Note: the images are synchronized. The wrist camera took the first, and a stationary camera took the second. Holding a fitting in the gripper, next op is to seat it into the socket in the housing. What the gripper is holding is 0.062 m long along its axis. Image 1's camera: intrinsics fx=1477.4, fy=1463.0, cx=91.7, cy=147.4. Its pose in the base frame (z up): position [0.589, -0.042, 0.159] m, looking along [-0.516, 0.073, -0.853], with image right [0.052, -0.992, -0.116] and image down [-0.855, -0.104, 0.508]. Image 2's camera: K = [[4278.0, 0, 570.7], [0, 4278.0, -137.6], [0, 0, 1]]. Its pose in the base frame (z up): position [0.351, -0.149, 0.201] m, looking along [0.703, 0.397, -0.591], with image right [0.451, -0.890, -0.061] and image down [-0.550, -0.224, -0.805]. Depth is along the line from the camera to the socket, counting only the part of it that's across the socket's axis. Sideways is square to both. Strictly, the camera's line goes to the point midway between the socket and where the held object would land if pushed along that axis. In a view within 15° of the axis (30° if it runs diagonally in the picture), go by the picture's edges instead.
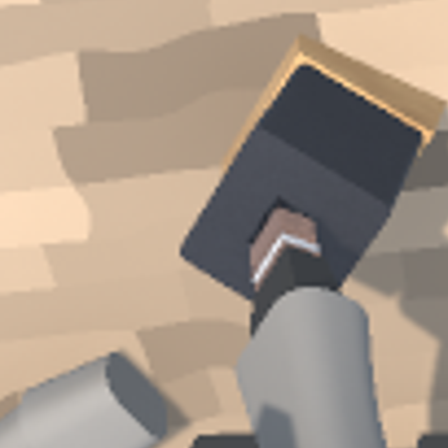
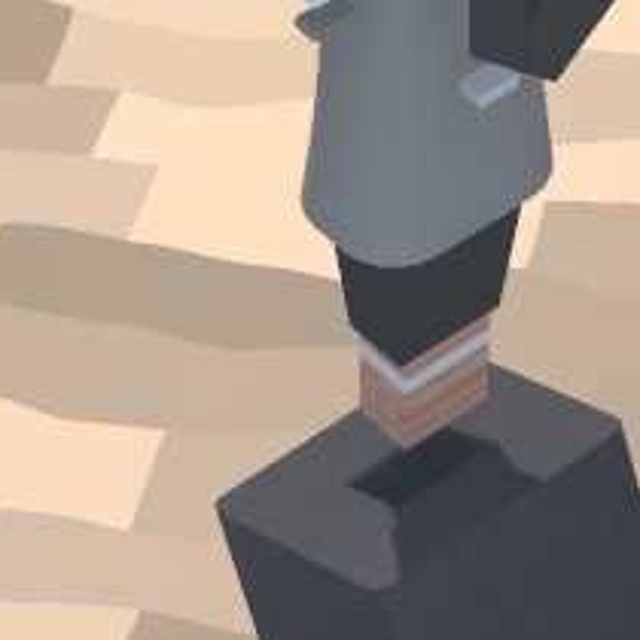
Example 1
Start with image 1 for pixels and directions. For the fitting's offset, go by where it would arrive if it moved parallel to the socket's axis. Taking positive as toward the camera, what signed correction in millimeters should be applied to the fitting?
-1.6 mm
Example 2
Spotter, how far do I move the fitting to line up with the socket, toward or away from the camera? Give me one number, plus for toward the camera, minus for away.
-1.6 mm
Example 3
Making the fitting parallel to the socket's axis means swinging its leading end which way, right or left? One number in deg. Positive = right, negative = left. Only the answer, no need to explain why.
+22
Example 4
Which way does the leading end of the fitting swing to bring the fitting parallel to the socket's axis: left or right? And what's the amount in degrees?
right, 22°
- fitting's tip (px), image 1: [280, 234]
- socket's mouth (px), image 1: [281, 233]
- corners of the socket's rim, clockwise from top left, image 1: [277, 198], [315, 221], [284, 267], [248, 244]
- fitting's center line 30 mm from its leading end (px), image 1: [317, 434]
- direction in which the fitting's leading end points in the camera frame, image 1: [0.00, -0.53, 0.85]
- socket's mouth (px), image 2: [417, 464]
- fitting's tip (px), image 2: [423, 406]
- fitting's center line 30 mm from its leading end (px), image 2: [430, 21]
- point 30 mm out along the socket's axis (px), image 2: [279, 11]
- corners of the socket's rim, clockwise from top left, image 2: [348, 482], [437, 424], [485, 446], [395, 505]
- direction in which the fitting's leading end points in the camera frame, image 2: [-0.03, 0.76, 0.65]
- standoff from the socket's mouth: 3.1 mm
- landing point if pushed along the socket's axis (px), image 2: [436, 450]
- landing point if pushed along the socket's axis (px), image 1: [287, 222]
